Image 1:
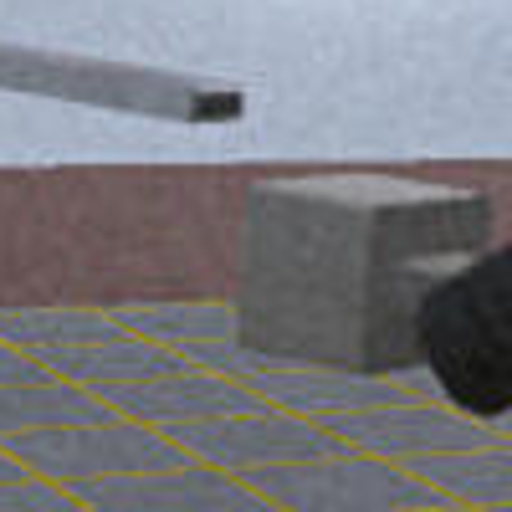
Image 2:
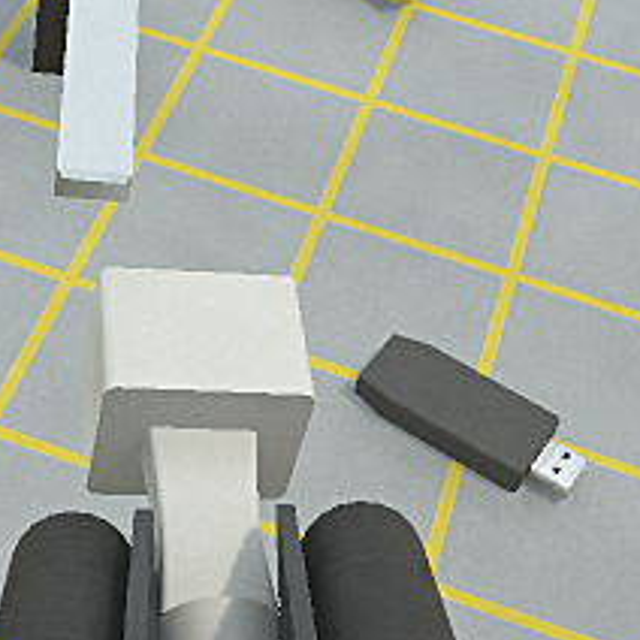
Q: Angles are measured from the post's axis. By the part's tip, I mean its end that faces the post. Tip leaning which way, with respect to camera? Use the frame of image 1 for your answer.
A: Toward the camera.
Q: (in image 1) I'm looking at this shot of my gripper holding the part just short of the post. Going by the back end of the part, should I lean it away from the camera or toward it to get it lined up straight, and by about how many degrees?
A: Toward the camera, 4.5°
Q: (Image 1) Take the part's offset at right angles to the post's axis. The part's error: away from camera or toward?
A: Away from the camera.
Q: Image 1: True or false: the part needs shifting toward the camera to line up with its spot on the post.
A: True
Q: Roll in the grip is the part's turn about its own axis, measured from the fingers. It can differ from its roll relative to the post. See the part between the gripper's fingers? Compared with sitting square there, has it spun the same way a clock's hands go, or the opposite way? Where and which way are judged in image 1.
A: It has spun the same way as a clock's hands, by 10.9°.
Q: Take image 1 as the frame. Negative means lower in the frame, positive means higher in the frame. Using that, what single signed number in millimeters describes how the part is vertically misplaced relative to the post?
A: -12 mm
